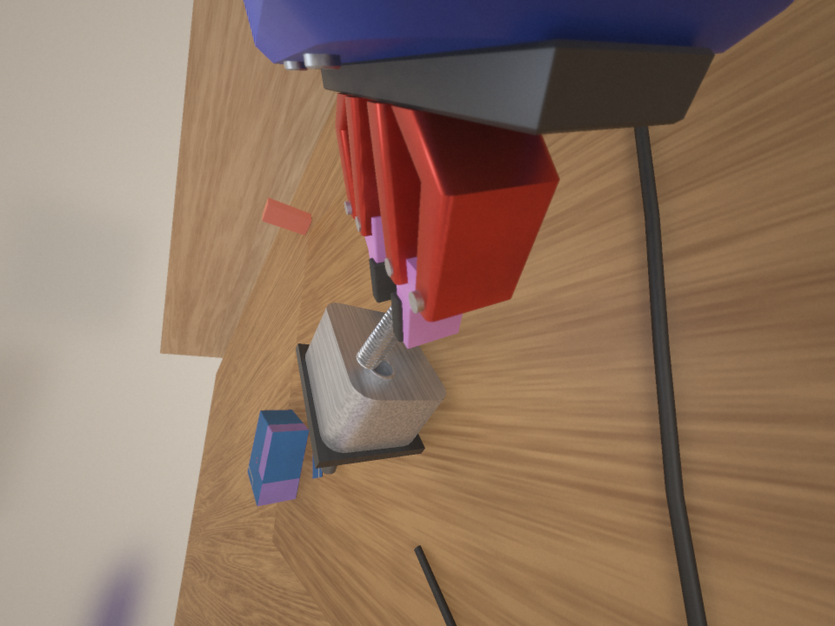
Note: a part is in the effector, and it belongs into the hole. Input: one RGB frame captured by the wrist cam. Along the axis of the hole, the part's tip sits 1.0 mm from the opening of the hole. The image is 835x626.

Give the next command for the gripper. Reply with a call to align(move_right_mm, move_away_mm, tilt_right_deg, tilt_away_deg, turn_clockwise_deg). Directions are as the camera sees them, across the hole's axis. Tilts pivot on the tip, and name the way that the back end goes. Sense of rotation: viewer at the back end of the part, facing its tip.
align(6.7, 2.2, -6, 9, 0)
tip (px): (367, 359)
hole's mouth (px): (381, 366)
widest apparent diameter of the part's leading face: 24 px
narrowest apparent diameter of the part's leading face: 17 px
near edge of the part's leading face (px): (362, 367)
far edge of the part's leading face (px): (371, 353)
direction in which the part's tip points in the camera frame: [-0.53, 0.68, 0.51]
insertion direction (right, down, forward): [-0.47, 0.79, 0.38]
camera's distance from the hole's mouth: 12.3 cm
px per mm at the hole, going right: 2.4
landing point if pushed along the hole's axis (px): (366, 361)
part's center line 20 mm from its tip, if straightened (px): (388, 321)
